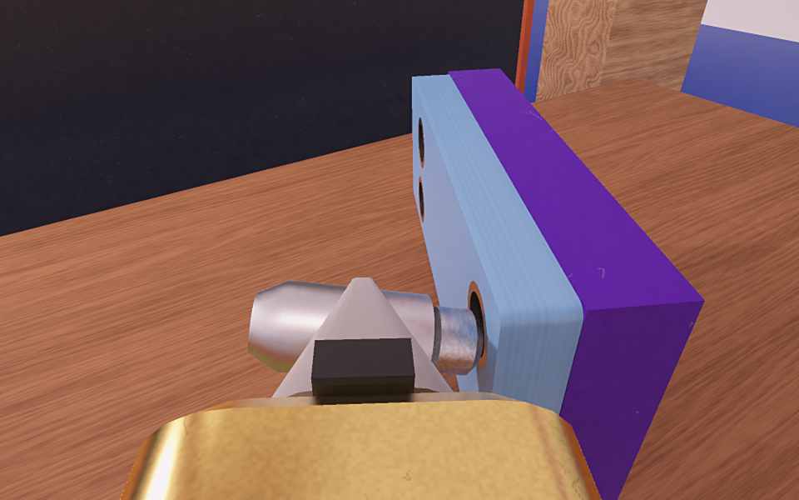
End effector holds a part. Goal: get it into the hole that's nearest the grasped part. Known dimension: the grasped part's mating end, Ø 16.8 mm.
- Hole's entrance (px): (476, 324)
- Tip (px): (474, 342)
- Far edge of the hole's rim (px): (470, 325)
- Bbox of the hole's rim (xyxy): [469, 291, 484, 357]
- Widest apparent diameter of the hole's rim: 67 px
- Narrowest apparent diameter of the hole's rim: 13 px
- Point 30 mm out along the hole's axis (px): (363, 333)
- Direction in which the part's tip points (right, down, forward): [0.97, 0.12, 0.19]
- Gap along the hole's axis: 1.5 mm
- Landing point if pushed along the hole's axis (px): (480, 342)
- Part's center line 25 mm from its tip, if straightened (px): (377, 351)
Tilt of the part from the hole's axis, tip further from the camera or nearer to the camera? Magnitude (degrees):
10 deg further
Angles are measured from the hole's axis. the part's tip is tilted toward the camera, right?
no
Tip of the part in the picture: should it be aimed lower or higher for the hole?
higher
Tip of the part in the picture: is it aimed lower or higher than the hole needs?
lower
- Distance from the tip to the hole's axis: 5.3 mm
